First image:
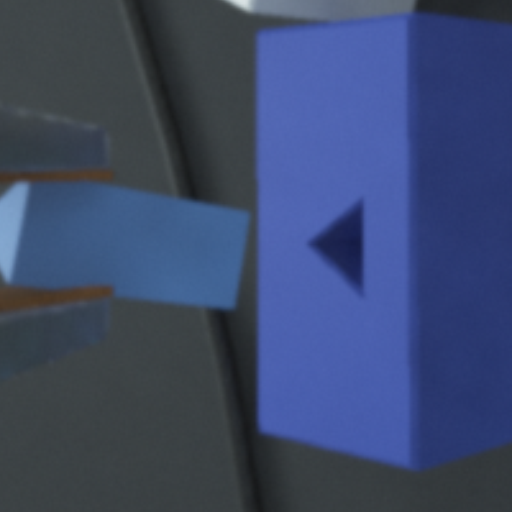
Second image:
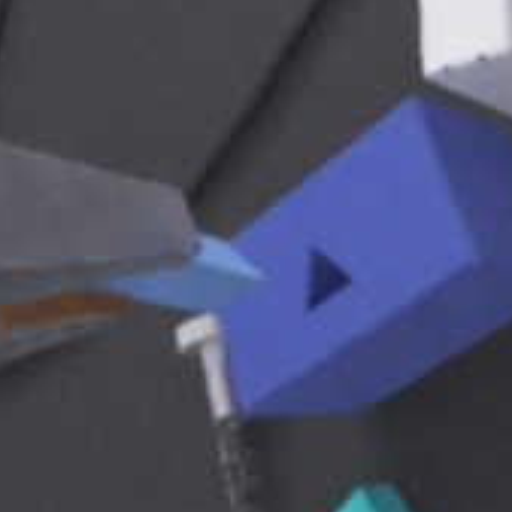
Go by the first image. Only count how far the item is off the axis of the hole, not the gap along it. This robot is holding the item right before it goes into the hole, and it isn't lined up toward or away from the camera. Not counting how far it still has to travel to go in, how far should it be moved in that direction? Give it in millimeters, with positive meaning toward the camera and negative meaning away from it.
-1 mm
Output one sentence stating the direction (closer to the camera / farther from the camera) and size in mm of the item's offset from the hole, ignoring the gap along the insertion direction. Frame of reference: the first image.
The item is 1 mm closer to the camera.
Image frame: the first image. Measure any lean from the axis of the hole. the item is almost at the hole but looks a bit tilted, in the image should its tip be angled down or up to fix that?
its tip should be angled up.
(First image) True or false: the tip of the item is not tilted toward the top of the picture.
True
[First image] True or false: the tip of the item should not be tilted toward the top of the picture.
False
